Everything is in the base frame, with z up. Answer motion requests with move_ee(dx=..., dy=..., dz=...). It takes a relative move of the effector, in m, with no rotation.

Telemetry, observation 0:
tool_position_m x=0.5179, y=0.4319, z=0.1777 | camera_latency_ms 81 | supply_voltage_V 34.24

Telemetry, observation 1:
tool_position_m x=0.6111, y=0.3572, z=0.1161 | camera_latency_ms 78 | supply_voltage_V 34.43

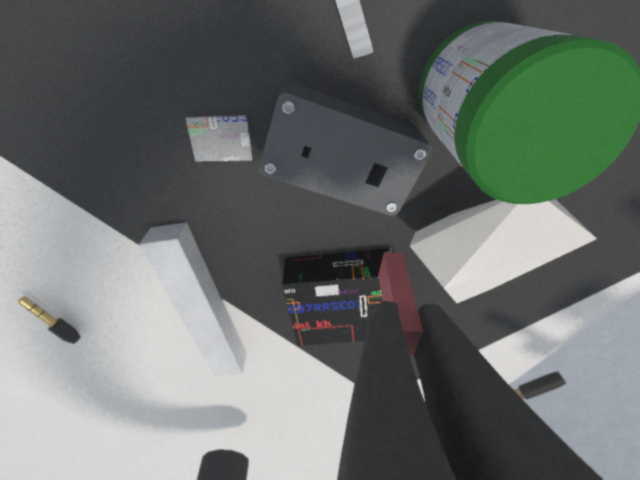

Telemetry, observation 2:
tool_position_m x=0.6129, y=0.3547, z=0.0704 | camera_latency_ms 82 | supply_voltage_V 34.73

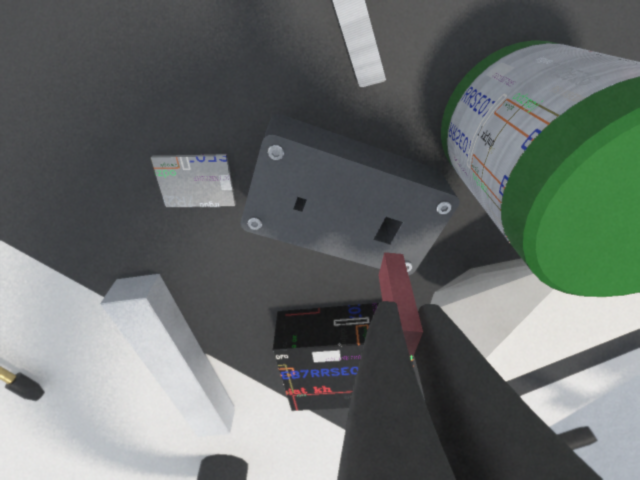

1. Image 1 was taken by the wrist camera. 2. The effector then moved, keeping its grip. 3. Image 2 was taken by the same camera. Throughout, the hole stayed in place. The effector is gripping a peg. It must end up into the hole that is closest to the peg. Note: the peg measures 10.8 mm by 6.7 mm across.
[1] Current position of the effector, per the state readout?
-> x=0.6129, y=0.3547, z=0.0704
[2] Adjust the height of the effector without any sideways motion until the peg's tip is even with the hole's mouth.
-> move_ee(dx=0.0000, dy=0.0000, dz=-0.0188)
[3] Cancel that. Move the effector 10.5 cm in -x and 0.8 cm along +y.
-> move_ee(dx=-0.1050, dy=0.0080, dz=0.0000)
